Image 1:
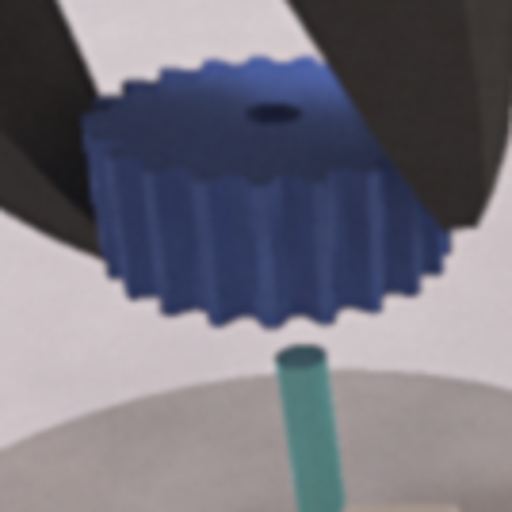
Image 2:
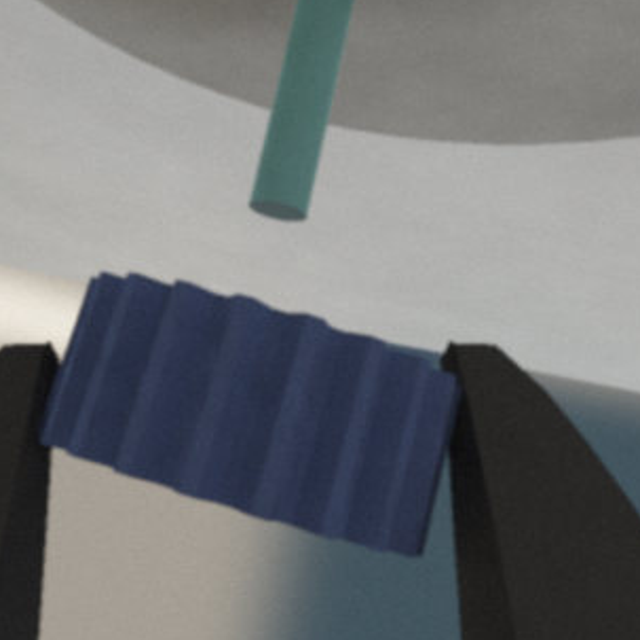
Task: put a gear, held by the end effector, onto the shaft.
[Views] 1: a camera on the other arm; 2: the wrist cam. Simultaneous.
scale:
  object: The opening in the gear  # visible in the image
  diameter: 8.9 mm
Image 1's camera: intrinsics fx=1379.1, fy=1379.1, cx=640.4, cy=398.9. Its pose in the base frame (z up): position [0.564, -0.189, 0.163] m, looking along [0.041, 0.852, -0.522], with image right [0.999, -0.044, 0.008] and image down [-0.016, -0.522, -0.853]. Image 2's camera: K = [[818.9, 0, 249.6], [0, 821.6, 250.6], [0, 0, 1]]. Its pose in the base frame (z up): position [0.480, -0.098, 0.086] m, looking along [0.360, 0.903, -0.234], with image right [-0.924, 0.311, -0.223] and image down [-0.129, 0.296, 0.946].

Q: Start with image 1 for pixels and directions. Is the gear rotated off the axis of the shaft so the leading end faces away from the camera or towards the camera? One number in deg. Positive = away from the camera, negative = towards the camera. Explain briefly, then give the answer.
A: If it were straight, the gear would be seen about 66° from end-on
It's seen about 64° from end-on
Its tail end leans 66 - 64 = 2° towards the camera, so its leading end points away from the camera
=> 2
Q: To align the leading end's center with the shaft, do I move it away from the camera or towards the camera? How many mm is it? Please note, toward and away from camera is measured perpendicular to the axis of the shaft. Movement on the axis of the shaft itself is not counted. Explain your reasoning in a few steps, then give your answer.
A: Image 1: leading end at (282, 247), shaft at (300, 356)
Image 2: leading end at (272, 337), shaft at (277, 211)
Let g be the gap along the axis, d the offset away from image 1's camera, and s the offset to the right in image 1
s ≈ -0.5 mm
In image 1 it looks 17.4 mm out along the axis: 0.88 g + 0.48 d = 17.4
In image 2 it looks 3.2 mm across the axis (right is positive): 0.55 d - 0.83 s = 3.2
Solving: g = 17.0 mm, d = 5.1 mm
=> 5.1 mm towards
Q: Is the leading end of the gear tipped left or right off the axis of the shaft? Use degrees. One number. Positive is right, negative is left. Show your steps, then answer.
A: Leading end at (282, 247)
20 mm back along its center line: (273, 127)
If it were straight, that would be at (265, 126)
The difference has a component of 7.6 px right
At about 6.85 px/mm, that's 7.6 / 6.85 = 1.1 mm
Its tail end leans asin(1.1 / 20) = 3° that way, so its leading end points left
=> -3
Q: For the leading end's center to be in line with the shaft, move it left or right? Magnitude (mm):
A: 0.5 mm right
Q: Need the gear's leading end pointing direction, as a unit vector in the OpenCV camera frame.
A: [-0.07, 0.84, 0.53]
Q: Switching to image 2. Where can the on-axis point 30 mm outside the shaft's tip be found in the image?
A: (229, 422)
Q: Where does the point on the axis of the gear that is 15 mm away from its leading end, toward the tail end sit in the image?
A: (241, 441)
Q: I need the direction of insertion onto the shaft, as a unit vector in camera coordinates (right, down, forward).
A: [0.22, -0.95, 0.23]
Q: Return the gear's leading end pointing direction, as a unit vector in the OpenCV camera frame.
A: [0.28, -0.93, 0.23]
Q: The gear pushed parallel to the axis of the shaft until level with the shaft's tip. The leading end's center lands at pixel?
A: (297, 224)
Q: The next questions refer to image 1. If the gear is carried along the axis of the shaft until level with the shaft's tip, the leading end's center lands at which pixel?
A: (295, 341)
